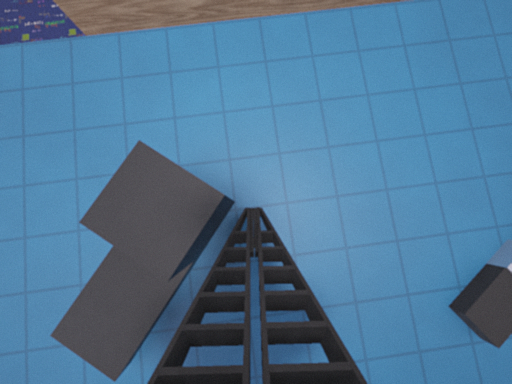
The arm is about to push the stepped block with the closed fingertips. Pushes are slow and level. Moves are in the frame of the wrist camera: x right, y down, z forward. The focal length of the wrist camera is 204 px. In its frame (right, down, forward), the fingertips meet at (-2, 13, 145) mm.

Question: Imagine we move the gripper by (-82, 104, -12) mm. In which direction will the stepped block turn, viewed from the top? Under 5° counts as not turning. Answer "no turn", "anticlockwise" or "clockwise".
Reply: no turn
